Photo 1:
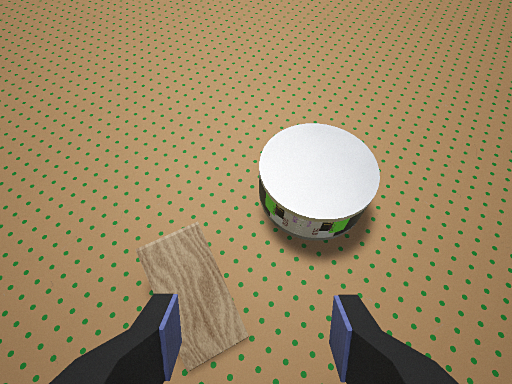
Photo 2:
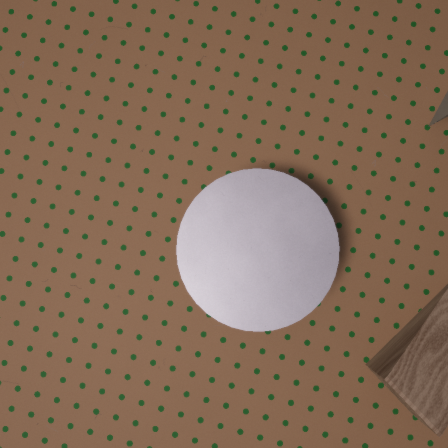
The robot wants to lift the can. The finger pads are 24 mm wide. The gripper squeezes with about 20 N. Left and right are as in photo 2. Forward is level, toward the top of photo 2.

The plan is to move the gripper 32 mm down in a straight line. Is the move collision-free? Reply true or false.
true
